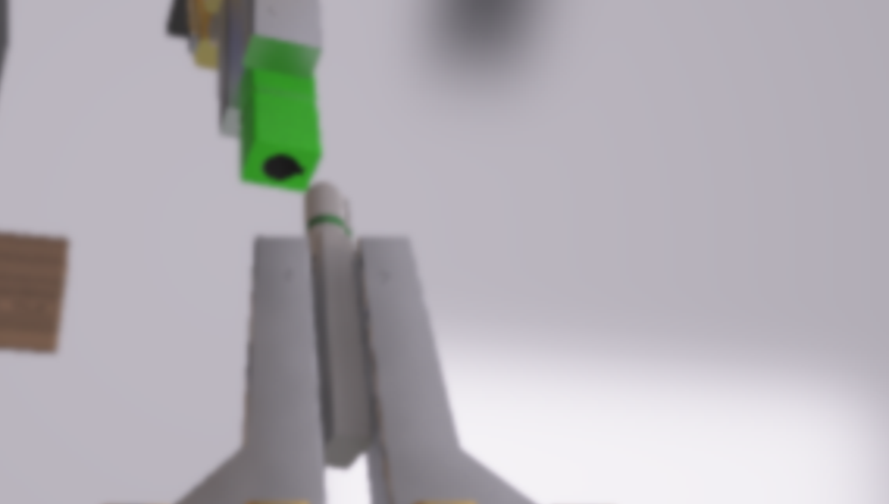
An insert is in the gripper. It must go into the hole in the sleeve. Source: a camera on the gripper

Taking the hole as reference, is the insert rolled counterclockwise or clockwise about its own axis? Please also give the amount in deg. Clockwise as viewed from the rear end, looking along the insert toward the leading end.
Clockwise, 4.0°
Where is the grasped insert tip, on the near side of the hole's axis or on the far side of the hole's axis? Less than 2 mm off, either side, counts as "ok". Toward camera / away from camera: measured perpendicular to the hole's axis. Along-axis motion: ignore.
Near side
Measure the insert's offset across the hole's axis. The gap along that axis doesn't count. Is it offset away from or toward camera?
Toward
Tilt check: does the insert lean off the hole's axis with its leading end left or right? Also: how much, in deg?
Right, 0.5°
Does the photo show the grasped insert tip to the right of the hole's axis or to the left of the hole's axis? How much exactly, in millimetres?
Right, 6.1 mm
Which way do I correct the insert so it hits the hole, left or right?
left
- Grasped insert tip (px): (322, 192)
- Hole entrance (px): (280, 167)
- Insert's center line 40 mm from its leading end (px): (340, 434)
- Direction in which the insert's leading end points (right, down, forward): [0.00, -0.75, 0.66]
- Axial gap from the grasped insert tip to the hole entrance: 14.8 mm
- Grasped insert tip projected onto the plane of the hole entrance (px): (316, 123)
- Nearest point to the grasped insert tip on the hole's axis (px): (284, 236)
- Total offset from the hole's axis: 11.0 mm
